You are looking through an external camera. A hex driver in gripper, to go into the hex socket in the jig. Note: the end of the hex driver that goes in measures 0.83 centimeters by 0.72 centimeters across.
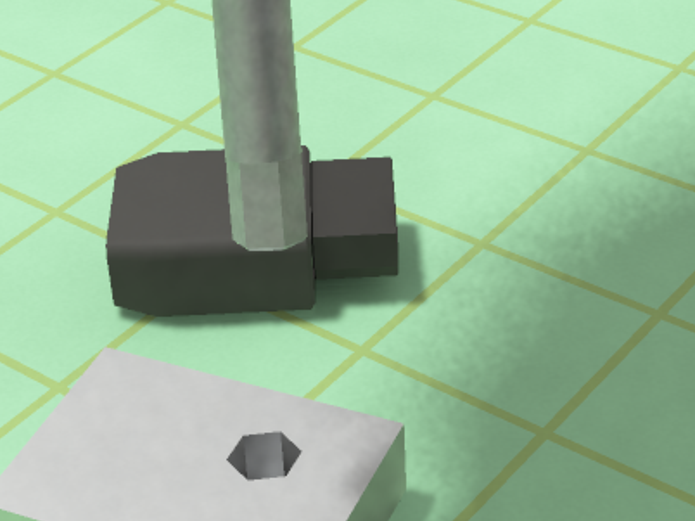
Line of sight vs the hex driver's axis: 73.9°
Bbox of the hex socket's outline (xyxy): [228, 431, 300, 480]

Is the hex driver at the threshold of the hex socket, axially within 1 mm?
No

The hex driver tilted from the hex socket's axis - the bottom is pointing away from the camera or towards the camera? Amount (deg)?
Towards, 20.2°

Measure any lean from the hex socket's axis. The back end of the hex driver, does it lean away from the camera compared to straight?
Yes
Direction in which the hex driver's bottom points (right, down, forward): [0.07, 0.96, 0.27]

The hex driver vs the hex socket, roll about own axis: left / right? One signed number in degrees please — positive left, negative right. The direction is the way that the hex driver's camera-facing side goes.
+10.9

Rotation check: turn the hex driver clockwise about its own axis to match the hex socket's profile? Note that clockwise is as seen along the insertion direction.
No
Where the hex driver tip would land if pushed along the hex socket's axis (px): (289, 462)

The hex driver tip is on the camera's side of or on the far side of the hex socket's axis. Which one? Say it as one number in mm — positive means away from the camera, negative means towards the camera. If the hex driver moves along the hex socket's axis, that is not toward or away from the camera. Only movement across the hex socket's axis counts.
-1.7

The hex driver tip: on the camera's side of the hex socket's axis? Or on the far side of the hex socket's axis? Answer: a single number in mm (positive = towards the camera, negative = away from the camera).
+1.7

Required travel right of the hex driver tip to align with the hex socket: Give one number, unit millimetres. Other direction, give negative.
-2.9
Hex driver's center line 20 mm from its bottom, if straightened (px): (256, 86)
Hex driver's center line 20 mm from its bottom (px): (255, 62)
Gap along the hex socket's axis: 32.9 mm
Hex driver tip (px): (270, 242)
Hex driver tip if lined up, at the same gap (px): (242, 235)
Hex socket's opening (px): (264, 455)
